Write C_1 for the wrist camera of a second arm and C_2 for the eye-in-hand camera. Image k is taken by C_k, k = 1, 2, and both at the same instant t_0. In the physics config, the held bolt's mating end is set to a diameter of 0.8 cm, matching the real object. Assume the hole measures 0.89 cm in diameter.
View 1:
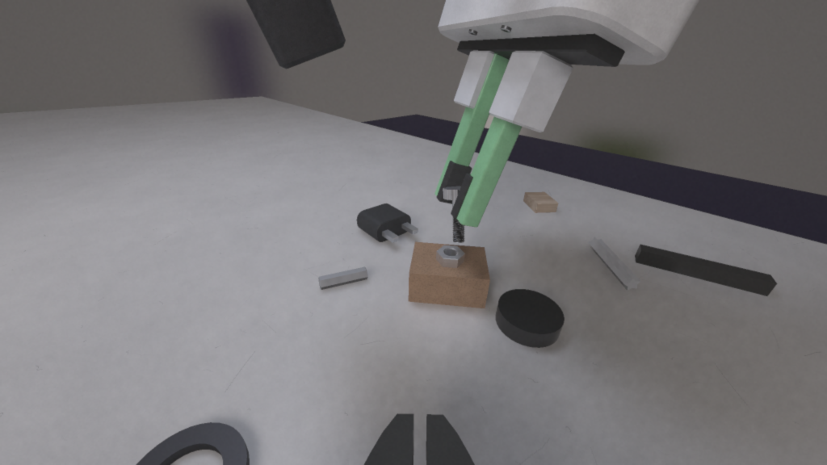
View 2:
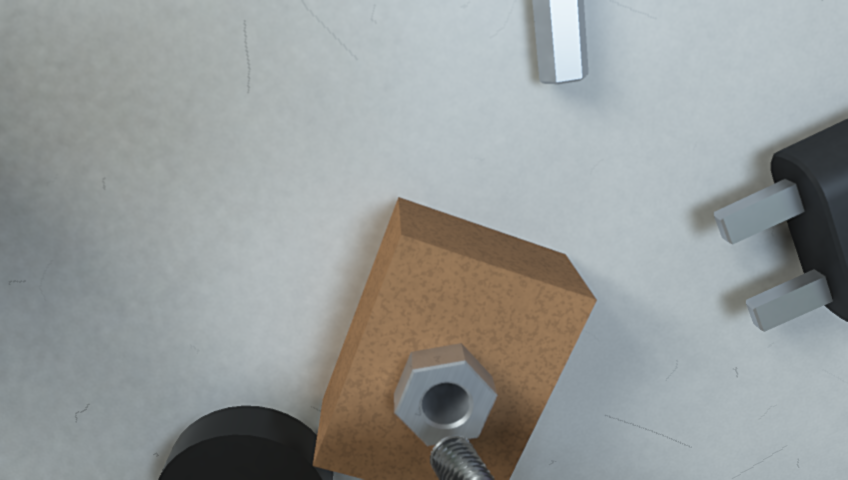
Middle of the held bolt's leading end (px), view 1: [458, 241]
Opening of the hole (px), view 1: [450, 251]
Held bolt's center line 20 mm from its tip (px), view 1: [458, 211]
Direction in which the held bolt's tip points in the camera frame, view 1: [0.04, 0.97, 0.26]
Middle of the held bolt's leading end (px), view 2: [450, 453]
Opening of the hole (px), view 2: [446, 405]
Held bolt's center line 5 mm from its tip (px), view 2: [461, 471]
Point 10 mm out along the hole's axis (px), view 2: [451, 438]
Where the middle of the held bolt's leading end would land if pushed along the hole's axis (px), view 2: [447, 429]
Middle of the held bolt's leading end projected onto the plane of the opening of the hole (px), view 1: [457, 250]

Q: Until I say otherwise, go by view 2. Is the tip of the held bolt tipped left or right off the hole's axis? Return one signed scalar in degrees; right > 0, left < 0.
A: -15

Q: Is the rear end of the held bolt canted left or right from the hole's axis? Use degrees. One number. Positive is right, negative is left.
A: 15

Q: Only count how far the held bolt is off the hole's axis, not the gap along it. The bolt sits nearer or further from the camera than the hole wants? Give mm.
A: Further, 5.0 mm.

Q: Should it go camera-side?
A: Yes.

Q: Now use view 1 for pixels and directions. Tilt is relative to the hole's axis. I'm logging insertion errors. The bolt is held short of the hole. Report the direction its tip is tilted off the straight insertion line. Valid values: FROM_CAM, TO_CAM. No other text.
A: TO_CAM

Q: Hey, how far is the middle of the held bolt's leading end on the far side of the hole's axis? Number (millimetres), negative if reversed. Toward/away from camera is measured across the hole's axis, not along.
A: 2.2

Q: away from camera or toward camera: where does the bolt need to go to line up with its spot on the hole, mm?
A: toward camera, 2.2 mm
